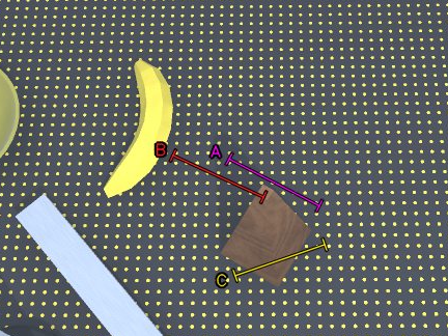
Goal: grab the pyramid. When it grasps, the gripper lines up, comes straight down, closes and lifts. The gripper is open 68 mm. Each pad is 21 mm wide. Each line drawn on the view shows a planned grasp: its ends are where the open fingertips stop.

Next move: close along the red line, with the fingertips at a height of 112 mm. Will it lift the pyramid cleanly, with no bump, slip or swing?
No
